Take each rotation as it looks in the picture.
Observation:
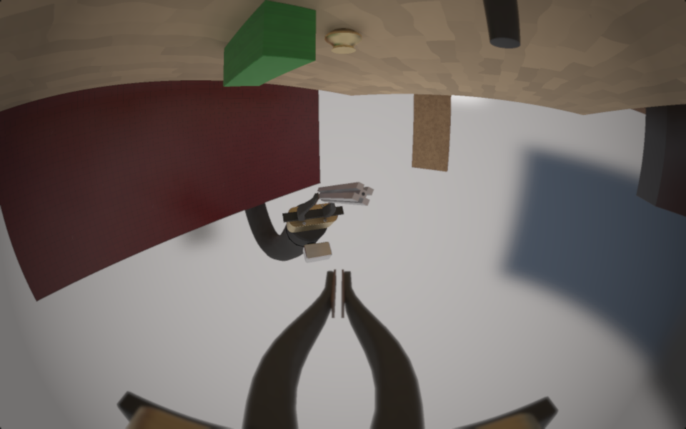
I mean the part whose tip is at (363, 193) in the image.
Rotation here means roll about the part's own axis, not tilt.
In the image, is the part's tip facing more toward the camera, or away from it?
Toward
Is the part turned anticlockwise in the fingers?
No
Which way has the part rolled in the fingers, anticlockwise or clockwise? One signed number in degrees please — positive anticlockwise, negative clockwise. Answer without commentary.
-29
